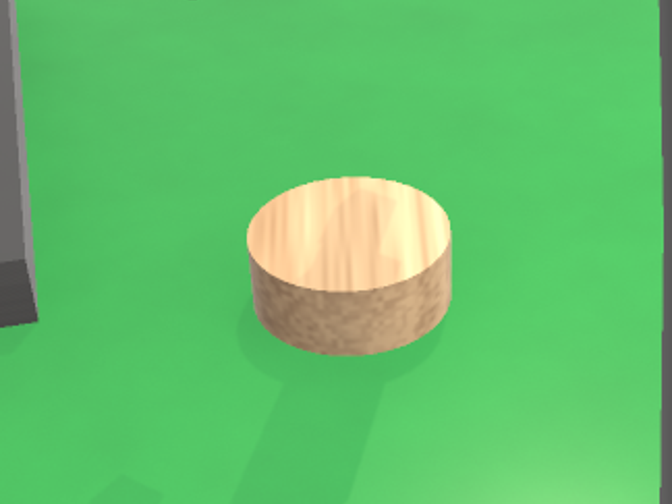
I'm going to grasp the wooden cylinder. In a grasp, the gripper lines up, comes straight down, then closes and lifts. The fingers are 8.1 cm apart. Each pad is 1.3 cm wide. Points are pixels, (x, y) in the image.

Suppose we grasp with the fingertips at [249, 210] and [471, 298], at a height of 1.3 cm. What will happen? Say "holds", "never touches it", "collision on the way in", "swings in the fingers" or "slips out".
holds
